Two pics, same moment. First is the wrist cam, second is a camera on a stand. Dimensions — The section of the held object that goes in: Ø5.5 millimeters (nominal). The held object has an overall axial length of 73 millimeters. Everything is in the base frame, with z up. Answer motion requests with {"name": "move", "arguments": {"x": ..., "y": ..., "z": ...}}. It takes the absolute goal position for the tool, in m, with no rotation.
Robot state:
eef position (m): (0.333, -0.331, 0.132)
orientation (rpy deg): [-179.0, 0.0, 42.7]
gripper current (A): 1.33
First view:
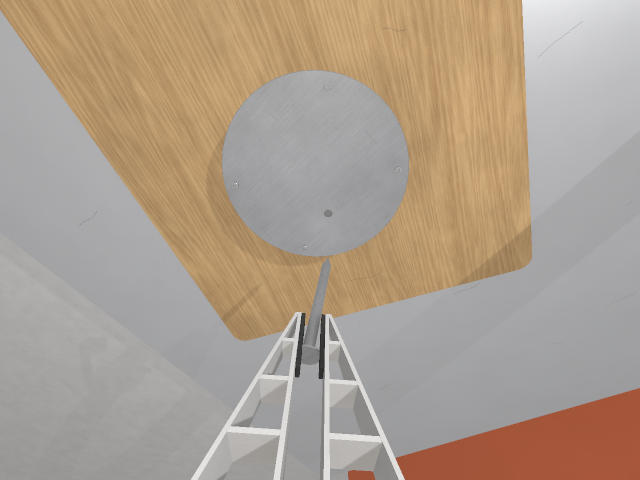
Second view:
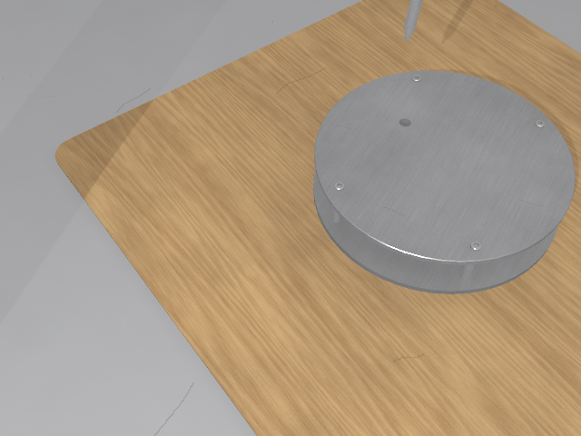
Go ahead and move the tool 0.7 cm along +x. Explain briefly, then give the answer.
Now at (0.333, -0.331, 0.132)
Move by (0.007, 0.000, 0.000)
x: 0.333 + 0.007 = 0.340
y: -0.331 + 0.000 = -0.331
z: 0.132 + 0.000 = 0.132
So: {"name": "move", "arguments": {"x": 0.340, "y": -0.331, "z": 0.132}}
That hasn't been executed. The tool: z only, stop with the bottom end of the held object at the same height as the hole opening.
{"name": "move", "arguments": {"x": 0.333, "y": -0.331, "z": 0.089}}
